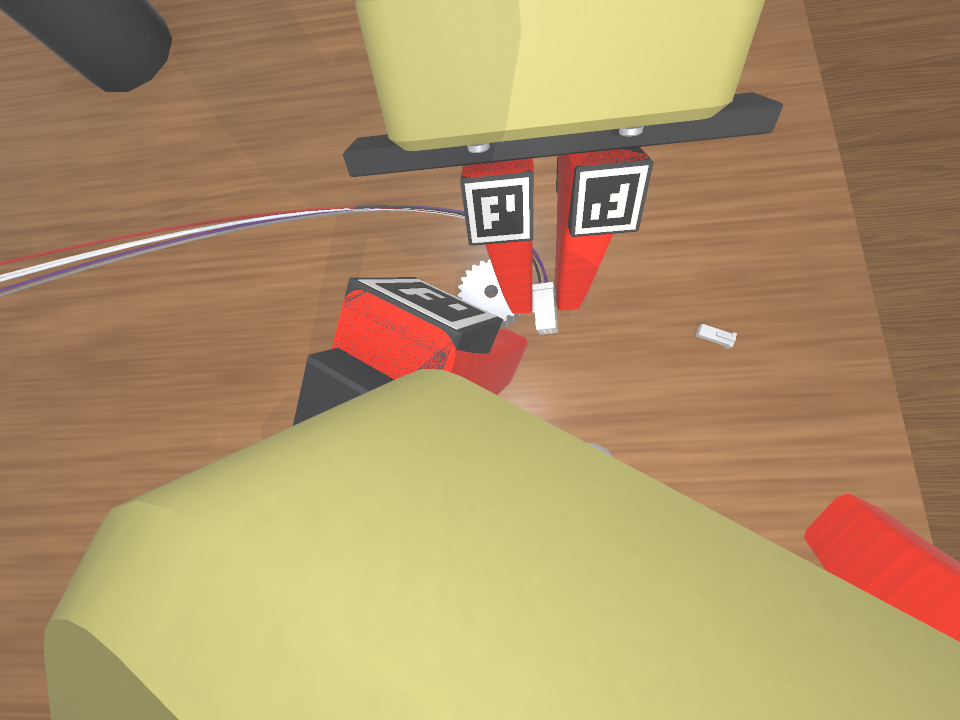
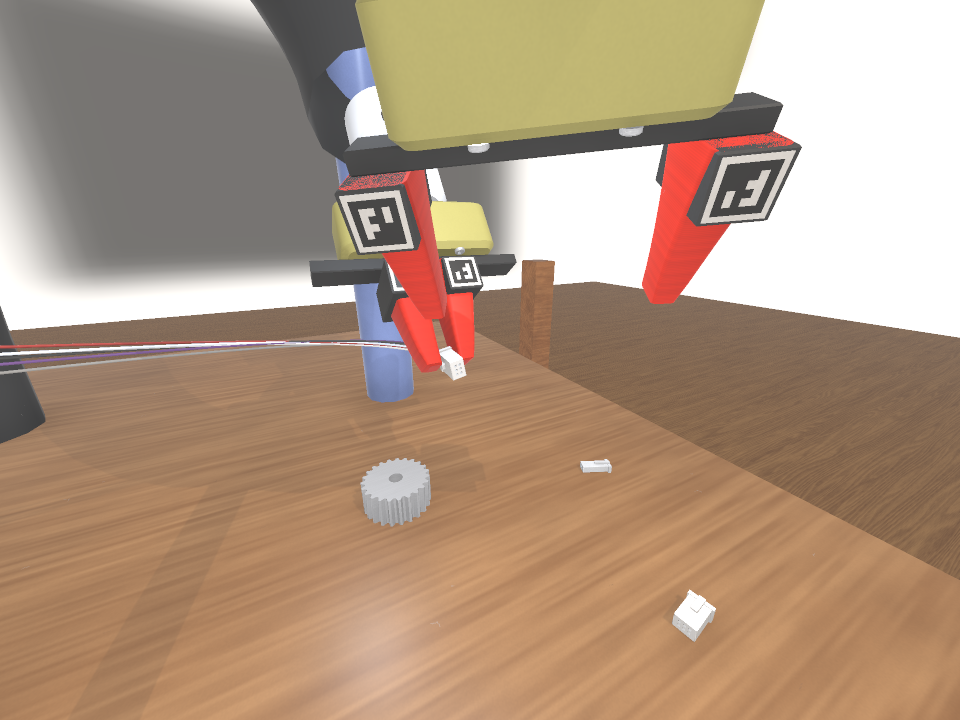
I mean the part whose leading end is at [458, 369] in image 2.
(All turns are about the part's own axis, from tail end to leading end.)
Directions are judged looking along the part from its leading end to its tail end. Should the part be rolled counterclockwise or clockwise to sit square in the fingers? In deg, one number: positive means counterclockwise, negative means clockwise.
-11

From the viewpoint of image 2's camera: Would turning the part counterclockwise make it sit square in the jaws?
No

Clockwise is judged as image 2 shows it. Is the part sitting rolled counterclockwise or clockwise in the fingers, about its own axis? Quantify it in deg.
Counterclockwise, 11°

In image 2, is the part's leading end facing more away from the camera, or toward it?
Toward

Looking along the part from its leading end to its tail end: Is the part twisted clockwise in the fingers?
No
